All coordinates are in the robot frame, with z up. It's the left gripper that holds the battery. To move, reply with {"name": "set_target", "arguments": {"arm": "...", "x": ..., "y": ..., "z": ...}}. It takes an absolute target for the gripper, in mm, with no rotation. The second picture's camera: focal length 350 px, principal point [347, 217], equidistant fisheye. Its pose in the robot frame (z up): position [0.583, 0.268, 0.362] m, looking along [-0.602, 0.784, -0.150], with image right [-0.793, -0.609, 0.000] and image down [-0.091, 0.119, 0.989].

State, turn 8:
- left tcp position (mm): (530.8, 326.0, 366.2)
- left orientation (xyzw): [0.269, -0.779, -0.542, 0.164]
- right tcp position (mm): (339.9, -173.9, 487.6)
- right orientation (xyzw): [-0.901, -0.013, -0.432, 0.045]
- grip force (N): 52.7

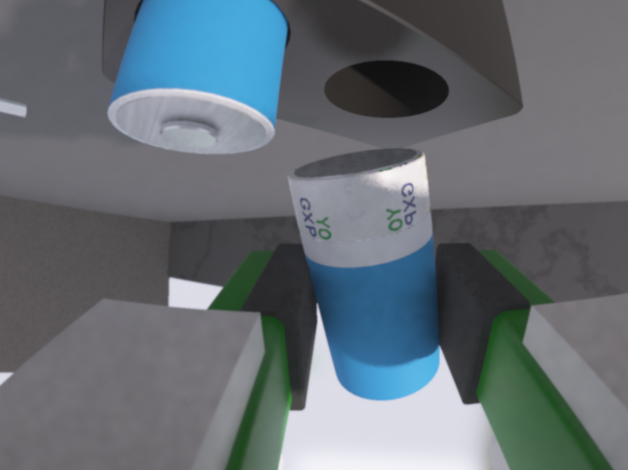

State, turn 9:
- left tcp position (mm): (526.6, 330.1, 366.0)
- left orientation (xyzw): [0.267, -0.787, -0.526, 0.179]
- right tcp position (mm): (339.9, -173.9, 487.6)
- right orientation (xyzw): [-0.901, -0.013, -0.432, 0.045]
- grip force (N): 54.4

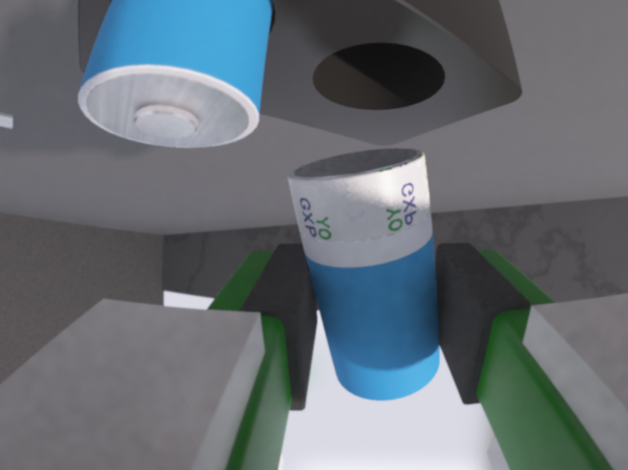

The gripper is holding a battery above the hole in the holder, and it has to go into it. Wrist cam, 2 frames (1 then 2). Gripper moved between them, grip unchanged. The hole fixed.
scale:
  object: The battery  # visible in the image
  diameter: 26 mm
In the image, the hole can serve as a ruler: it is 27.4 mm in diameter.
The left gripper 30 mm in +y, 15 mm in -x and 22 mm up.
{"name": "set_target", "arguments": {"arm": "left", "x": 511.6, "y": 360.1, "z": 388.0}}
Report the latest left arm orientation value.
[0.267, -0.787, -0.526, 0.179]
